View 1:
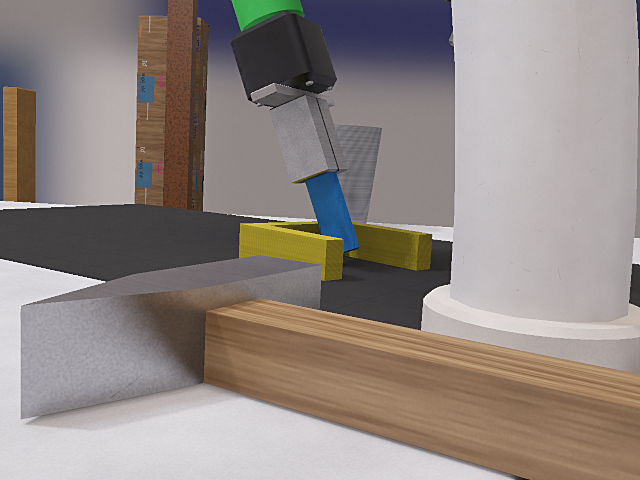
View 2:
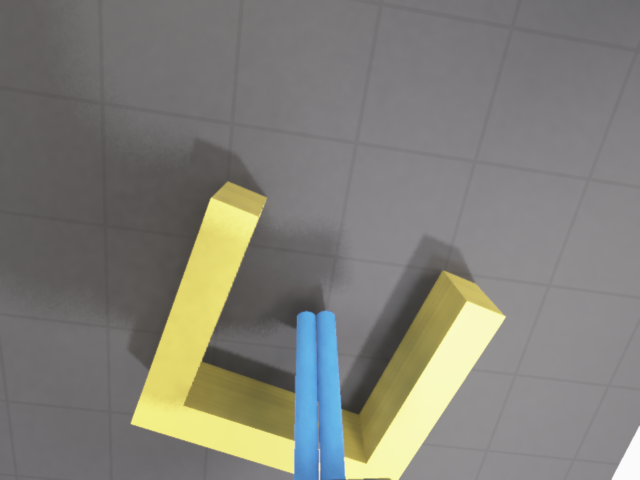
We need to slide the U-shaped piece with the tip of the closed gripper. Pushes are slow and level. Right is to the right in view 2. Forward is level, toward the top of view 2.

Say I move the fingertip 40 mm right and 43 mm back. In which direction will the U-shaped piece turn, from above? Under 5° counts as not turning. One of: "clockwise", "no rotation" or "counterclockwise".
clockwise
